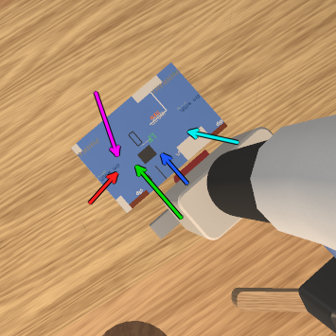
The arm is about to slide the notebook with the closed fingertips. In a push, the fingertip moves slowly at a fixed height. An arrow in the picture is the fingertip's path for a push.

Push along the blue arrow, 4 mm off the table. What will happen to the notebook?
It slides along with almost no turn.
